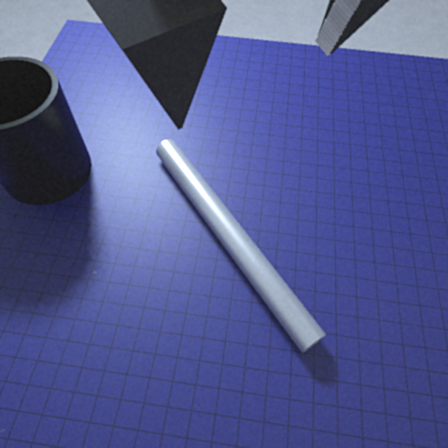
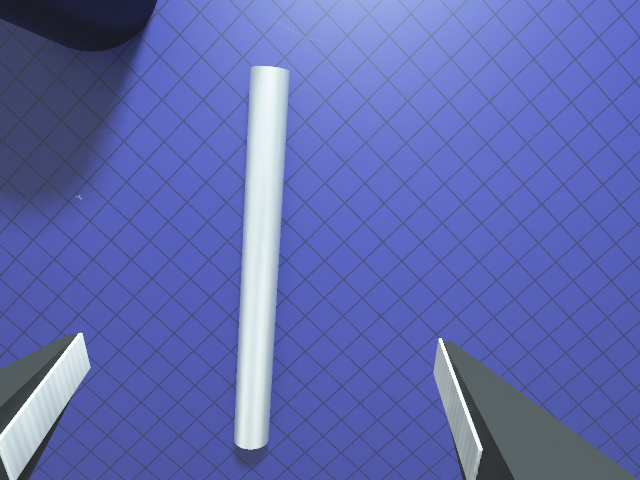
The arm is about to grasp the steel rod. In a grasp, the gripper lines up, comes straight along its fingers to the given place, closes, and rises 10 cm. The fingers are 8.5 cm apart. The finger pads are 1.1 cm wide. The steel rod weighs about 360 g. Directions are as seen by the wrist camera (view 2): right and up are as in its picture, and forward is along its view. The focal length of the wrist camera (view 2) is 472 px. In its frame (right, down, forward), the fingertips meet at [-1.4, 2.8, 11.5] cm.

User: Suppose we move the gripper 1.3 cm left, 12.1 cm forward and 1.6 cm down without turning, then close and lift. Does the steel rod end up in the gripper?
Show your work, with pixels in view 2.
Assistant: Open fingertips: [180, 326] and [350, 329]
Their height above the table: 0.8 cm
Way in: clear.
The fingers overlap it by 1.2 cm from their tips.
Width at the pads: 1.7 cm
Once gripped, the pads press on it head-on.
Weight: about 360 g
Center of mass: [260, 267]
The pads can hold that.
Answer: Yes.

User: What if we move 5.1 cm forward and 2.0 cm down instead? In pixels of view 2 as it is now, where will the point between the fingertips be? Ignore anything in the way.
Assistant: [279, 375]

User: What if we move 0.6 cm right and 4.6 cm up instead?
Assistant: [285, 165]

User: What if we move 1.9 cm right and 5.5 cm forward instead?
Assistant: [332, 316]

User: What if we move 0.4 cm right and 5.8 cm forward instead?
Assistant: [291, 315]
